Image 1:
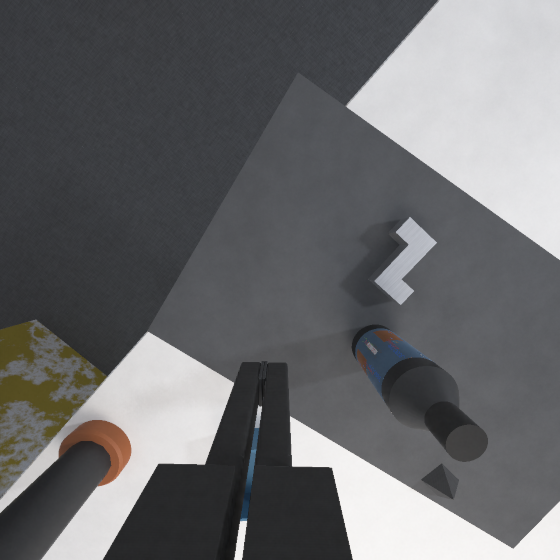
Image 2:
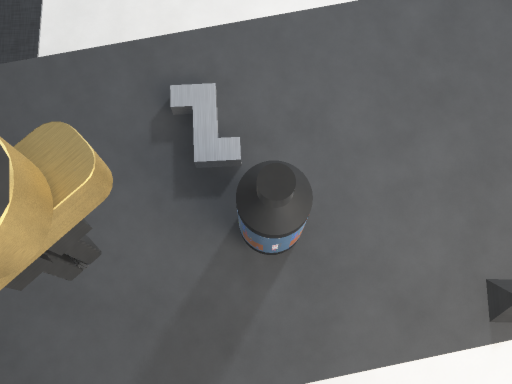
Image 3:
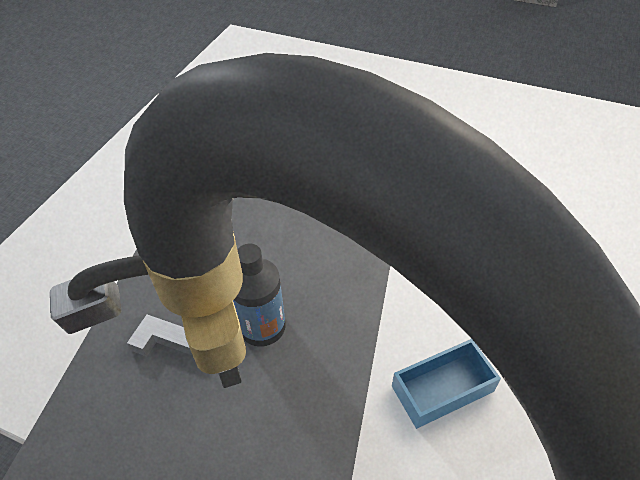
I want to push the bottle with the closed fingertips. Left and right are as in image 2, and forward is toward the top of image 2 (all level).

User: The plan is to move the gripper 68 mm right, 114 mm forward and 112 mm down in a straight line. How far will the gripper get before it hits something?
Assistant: All the way
